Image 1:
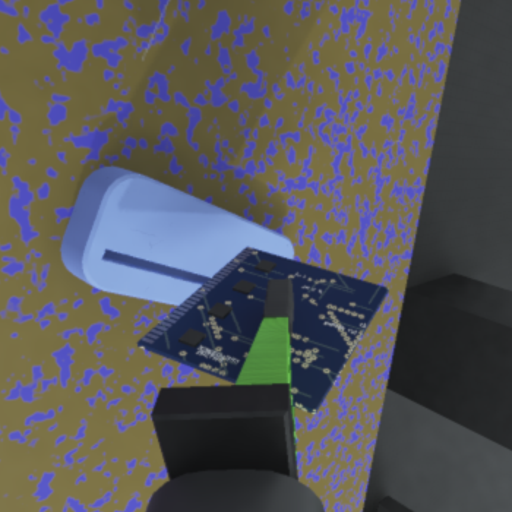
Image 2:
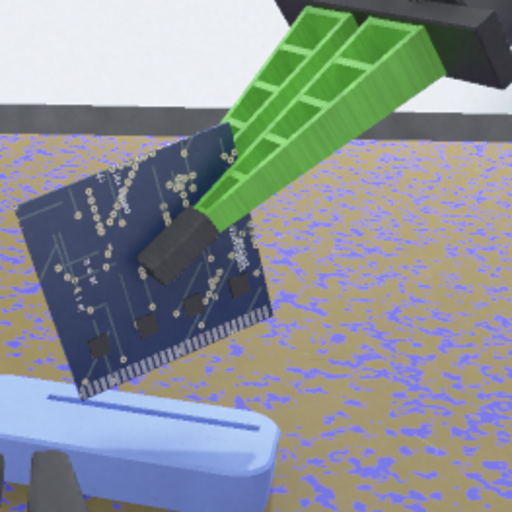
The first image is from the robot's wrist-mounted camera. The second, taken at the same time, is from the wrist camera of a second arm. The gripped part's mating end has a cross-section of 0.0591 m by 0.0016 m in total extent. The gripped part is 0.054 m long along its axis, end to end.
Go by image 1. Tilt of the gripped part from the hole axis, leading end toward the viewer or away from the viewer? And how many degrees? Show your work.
If it were straight, the gripped part would be seen about 43° from end-on
It's seen about 61° from end-on
Its back end leans 61 - 43 = 18° away from the viewer, so its leading end points toward the viewer
So: 18° toward
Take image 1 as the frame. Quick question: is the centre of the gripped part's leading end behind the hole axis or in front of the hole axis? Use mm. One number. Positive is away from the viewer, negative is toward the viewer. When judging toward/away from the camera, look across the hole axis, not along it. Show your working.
Image 1: leading end at [199, 289], hole at [182, 274]
Image 2: leading end at [178, 357], hole at [151, 412]
Let g be the gap along the axis, d the offset away from image 1's camera, and s the offset downward in image 1
s ≈ 2.0 mm
In image 1 it looks 6.6 mm out along the axis: 0.65 g + 0.76 d - 0.01 s = 6.6
In image 2 it looks 6.4 mm across the axis (right is positive): -0.94 d + 0.34 s = 6.4
Solving: g = 17.3 mm, d = -6.1 mm
So: -6.1
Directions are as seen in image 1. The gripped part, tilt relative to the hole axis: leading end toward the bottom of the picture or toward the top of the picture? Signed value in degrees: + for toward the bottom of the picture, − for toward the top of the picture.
7
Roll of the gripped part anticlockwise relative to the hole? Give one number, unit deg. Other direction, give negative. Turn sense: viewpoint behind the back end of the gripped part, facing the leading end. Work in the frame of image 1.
37
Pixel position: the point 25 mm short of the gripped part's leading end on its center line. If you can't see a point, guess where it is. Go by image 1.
[269, 312]
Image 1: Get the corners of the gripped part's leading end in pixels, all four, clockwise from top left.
[138, 340], [245, 247], [245, 251], [139, 344]
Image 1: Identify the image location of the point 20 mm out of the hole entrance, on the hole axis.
[219, 292]
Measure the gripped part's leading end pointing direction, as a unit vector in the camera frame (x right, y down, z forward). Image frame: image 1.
[-0.91, -0.28, 0.29]
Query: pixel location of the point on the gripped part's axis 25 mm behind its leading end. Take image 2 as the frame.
[154, 271]
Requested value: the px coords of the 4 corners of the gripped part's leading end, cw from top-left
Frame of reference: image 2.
[83, 398], [268, 316], [270, 317], [85, 400]
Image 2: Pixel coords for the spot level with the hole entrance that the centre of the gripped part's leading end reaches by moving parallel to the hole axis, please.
[174, 414]
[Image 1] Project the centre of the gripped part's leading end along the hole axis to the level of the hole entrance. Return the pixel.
[166, 273]
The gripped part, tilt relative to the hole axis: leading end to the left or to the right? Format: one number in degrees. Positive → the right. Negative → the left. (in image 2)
19
